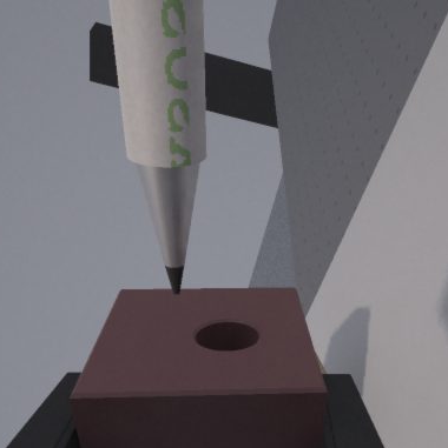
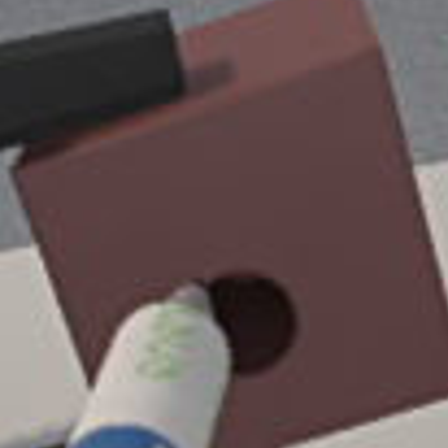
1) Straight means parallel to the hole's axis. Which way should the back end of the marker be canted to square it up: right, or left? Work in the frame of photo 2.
It should be canted right.
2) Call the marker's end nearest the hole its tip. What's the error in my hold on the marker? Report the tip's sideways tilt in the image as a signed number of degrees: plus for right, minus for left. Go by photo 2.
5°
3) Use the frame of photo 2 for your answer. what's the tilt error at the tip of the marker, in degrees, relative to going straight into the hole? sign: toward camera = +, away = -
+4°
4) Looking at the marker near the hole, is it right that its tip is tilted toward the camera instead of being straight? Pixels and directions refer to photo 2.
Yes
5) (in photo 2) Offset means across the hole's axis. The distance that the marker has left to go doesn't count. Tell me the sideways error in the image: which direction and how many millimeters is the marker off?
Left, 5.0 mm
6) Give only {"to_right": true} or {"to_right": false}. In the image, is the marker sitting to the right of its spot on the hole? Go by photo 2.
{"to_right": false}
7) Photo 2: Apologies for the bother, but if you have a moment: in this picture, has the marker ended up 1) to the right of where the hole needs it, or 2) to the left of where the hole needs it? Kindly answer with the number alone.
2
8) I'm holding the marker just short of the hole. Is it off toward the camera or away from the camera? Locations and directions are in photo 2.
It's off toward the camera.
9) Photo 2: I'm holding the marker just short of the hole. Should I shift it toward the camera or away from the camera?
I should shift it away from the camera.
